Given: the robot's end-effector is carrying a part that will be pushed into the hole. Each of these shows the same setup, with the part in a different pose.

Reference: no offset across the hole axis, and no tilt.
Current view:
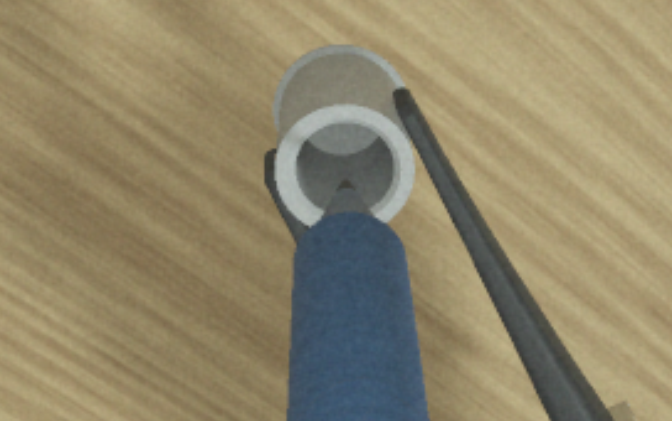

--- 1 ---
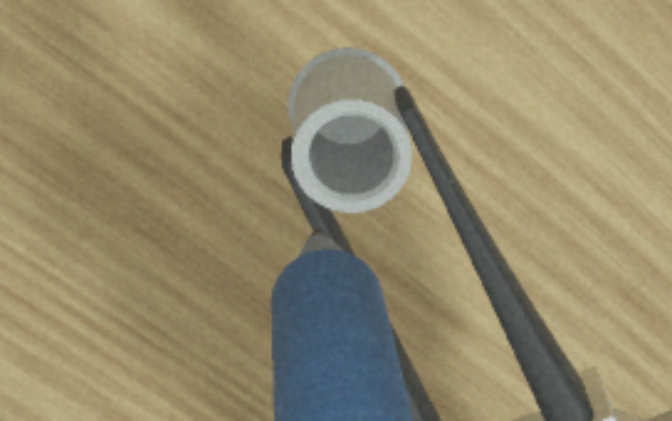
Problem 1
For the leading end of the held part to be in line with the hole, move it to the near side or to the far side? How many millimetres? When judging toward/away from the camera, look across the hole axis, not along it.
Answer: Far side, 2.2 mm
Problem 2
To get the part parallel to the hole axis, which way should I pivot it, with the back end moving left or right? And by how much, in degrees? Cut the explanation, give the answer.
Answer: Left, 3 degrees
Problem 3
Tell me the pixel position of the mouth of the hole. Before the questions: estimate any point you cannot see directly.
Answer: [351, 157]

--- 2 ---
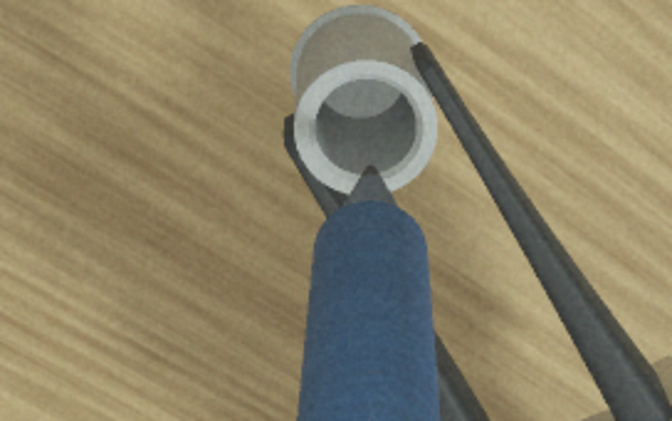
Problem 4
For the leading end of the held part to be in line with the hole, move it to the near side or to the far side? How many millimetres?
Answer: Near side, 6.9 mm
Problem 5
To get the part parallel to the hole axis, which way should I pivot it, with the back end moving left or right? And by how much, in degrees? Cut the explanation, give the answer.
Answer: Right, 2 degrees
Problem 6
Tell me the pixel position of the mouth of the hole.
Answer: [366, 129]

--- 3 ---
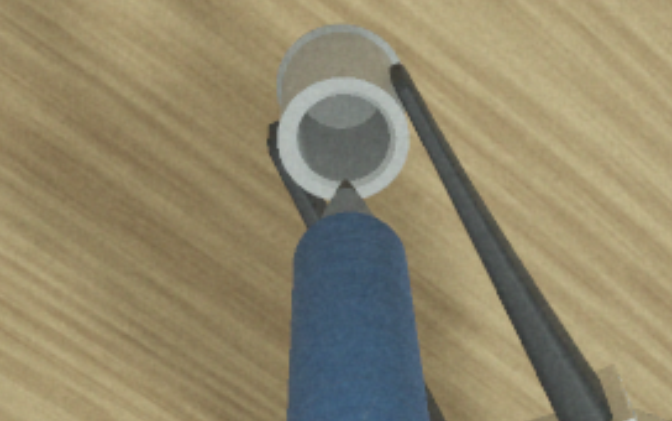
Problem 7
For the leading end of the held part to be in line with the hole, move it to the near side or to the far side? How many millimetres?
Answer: Near side, 0.2 mm
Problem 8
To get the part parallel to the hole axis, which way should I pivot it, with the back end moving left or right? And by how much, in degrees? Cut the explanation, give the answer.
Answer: 0 degrees
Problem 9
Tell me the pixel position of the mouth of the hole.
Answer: [343, 140]

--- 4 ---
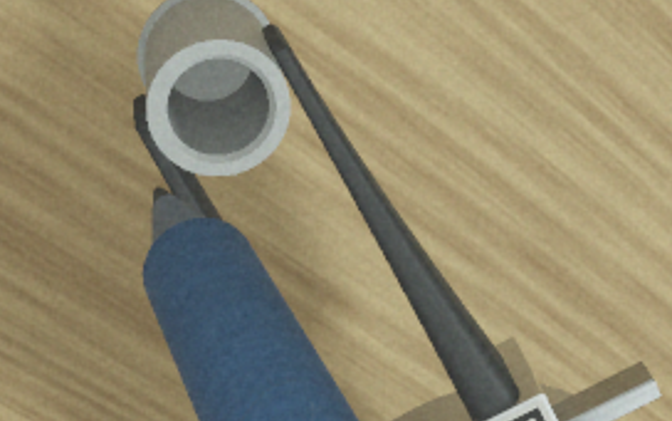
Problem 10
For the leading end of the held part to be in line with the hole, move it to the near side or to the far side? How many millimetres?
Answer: Near side, 12.5 mm
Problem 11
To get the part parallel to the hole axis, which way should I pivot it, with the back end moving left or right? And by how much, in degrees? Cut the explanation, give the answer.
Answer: Left, 9 degrees
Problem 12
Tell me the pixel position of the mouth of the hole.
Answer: [218, 109]

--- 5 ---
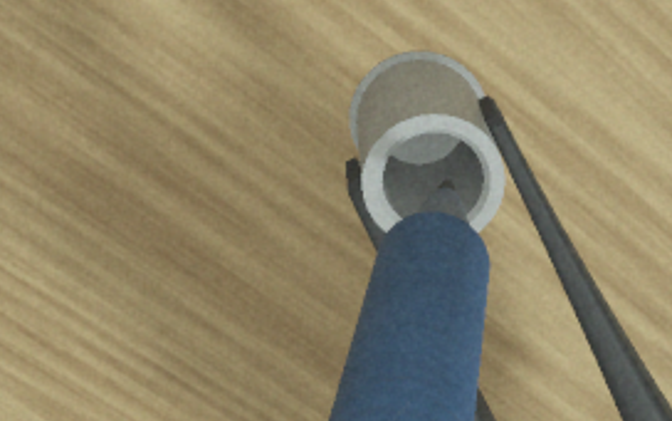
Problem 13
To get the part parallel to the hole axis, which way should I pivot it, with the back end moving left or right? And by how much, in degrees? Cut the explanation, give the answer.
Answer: Right, 9 degrees
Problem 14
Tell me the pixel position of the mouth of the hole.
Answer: [433, 182]

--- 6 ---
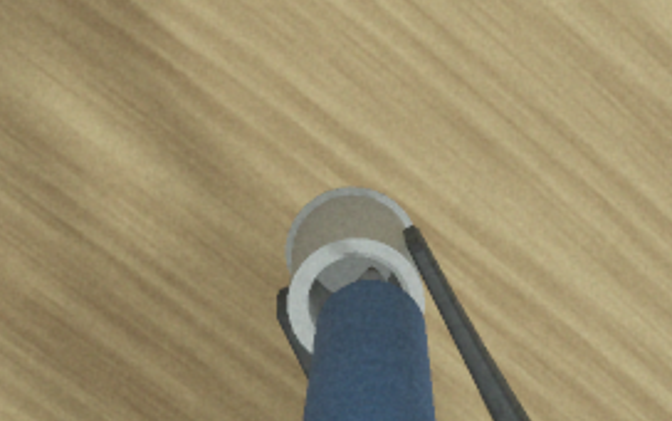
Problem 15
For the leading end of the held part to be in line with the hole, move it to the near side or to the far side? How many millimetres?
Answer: Far side, 7.4 mm
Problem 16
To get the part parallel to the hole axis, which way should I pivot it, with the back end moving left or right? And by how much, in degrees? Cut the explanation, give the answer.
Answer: Right, 2 degrees
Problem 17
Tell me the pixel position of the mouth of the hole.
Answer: [356, 304]

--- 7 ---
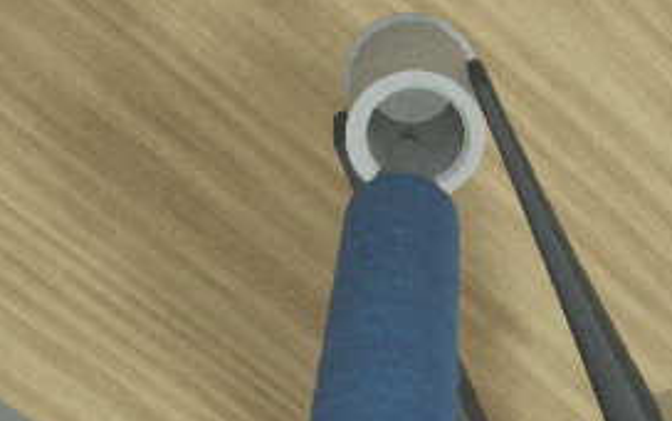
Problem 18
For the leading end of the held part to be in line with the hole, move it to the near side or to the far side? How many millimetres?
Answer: Far side, 4.8 mm
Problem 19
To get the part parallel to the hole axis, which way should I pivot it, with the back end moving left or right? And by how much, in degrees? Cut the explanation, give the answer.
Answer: Right, 3 degrees
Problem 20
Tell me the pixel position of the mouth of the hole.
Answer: [415, 137]
